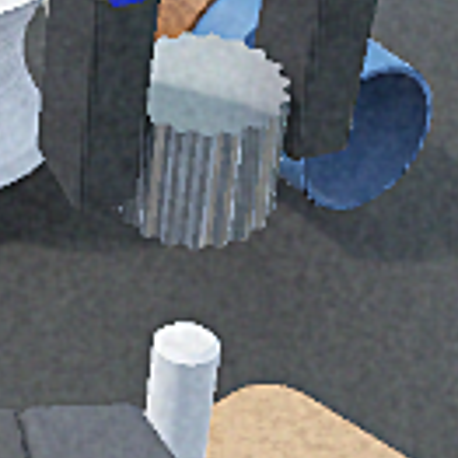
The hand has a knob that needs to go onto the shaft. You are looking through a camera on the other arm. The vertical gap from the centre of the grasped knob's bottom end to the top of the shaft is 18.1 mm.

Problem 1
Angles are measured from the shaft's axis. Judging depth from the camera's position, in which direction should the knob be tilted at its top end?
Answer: Away from the camera's position

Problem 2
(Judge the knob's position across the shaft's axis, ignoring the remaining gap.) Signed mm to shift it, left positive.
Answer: -1.4 mm

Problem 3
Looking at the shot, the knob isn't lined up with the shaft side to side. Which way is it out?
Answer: Left

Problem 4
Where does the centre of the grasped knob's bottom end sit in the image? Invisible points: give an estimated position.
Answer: (191, 195)

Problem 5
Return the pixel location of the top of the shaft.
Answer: (187, 338)

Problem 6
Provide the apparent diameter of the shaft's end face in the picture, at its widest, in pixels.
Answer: 51

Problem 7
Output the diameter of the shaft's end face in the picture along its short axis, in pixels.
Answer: 30

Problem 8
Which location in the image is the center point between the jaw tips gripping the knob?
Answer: (191, 148)

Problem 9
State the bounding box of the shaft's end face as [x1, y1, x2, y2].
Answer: [162, 323, 212, 353]

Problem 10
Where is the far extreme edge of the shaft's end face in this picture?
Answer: (189, 323)

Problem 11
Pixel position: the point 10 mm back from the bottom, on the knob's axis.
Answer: (200, 118)

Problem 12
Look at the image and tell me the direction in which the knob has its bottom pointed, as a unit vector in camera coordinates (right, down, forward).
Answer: [0.00, 0.77, 0.64]

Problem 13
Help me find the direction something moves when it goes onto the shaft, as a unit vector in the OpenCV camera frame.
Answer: [-0.02, 0.84, 0.54]

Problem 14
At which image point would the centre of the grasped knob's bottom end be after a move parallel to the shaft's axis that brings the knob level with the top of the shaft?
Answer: (174, 336)

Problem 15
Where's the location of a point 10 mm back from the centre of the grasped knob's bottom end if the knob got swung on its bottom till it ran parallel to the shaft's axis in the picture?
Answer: (200, 111)

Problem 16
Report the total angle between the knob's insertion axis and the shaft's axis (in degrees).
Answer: 7
